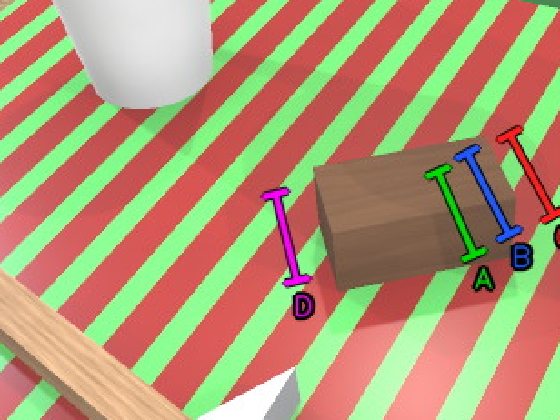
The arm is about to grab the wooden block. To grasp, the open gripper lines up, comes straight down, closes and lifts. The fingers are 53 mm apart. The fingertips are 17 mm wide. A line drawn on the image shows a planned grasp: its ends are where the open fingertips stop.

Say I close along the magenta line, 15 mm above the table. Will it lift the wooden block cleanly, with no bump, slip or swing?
No.
